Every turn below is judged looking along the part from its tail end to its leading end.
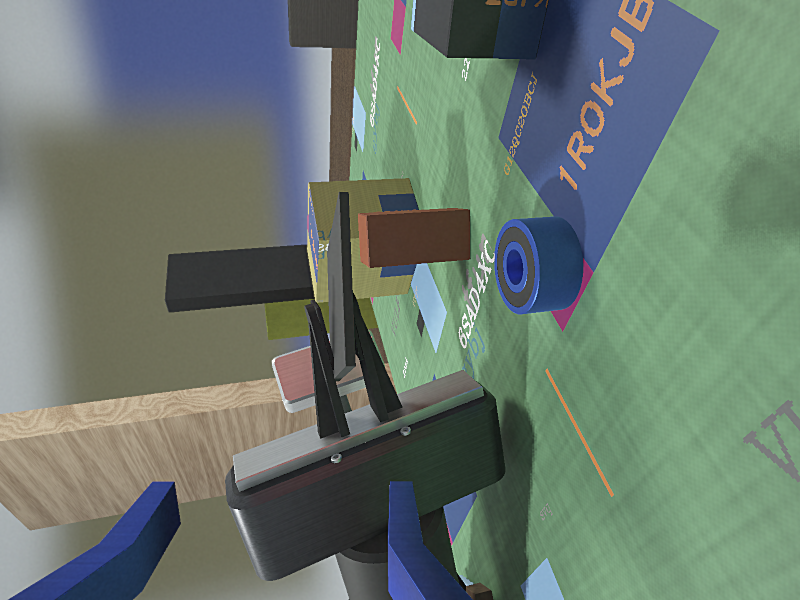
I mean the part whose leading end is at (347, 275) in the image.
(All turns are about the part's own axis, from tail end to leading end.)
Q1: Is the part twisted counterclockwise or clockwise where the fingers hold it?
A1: counterclockwise
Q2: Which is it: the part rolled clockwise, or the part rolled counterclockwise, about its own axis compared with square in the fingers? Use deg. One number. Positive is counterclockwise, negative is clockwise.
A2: +17
